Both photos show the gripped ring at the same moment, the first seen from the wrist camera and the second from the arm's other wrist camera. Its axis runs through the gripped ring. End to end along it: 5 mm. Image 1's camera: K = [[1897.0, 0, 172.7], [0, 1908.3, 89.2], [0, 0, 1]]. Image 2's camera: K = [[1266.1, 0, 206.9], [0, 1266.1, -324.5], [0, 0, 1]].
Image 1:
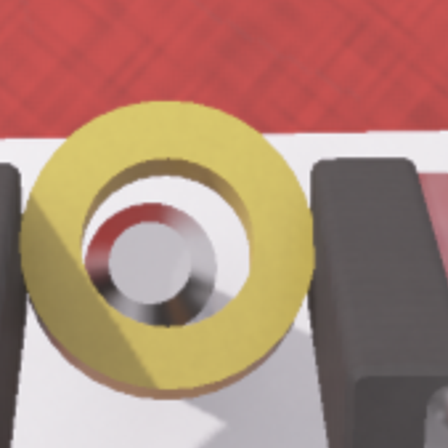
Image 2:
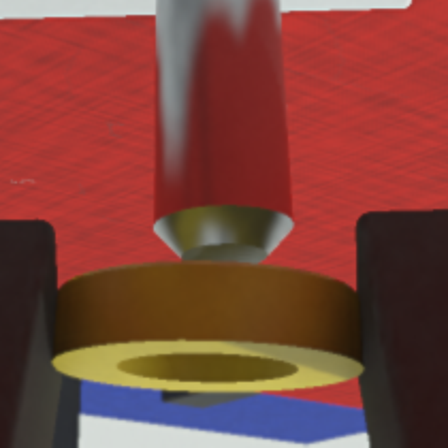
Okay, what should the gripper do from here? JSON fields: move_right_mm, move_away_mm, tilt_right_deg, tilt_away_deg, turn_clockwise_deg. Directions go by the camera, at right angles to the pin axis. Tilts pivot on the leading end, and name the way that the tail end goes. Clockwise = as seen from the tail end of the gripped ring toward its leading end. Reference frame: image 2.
{"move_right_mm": 1.2, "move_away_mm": 0.1, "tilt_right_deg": 2, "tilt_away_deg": -3, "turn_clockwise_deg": 0}
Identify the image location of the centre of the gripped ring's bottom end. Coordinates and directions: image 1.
[165, 257]
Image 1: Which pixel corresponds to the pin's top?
[150, 262]
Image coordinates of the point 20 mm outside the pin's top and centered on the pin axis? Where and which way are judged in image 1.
[146, 202]
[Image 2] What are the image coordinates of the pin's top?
[224, 256]
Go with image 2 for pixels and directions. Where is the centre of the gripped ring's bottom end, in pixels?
[208, 294]
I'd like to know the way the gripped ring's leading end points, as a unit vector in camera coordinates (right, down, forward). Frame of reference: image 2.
[0.02, -0.80, 0.60]
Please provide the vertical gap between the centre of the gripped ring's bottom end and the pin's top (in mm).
2.6
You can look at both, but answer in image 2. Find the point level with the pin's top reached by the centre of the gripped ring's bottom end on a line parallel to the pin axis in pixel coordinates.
[207, 256]
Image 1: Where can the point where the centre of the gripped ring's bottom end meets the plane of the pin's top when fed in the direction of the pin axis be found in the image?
[165, 264]
